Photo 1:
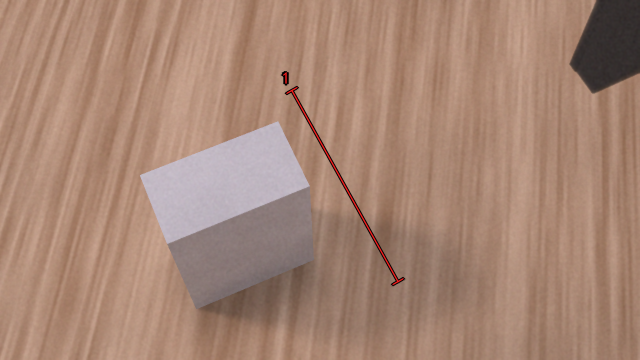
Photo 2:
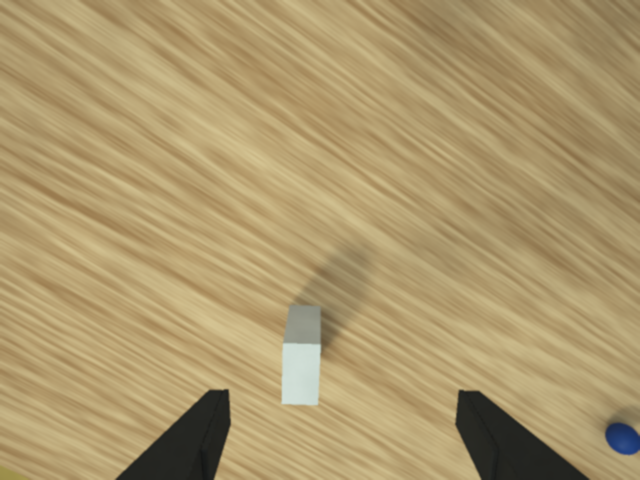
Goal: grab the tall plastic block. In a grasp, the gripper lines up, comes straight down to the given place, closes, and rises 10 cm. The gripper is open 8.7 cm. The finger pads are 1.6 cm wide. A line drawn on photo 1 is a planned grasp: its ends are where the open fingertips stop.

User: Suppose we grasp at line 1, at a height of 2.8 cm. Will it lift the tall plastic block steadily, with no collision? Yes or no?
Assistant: No
